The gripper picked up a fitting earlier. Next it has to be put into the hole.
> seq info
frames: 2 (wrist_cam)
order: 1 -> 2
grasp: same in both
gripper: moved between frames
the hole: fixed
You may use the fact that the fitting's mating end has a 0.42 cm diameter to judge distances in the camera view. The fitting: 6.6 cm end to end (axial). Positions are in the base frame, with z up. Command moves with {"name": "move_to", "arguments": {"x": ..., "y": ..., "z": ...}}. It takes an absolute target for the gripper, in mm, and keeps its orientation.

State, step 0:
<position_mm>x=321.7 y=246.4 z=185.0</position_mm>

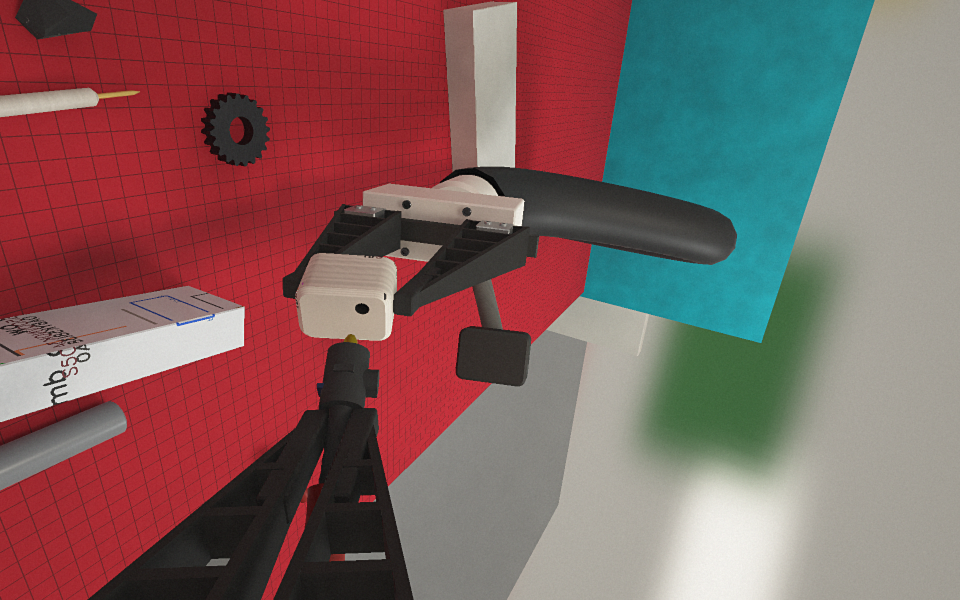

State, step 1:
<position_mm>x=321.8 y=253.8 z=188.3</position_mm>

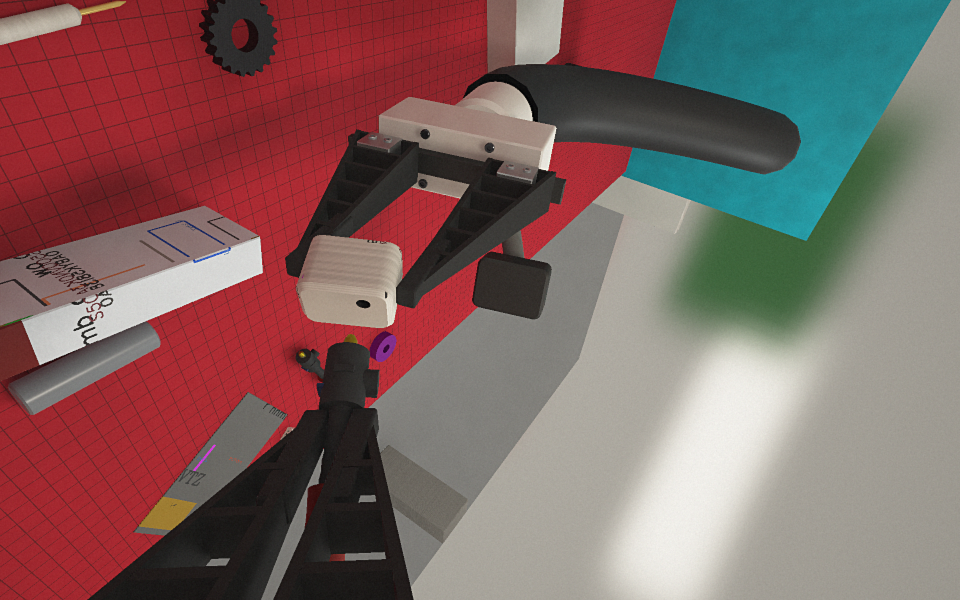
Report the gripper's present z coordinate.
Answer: 188.3
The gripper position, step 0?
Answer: x=321.7 y=246.4 z=185.0
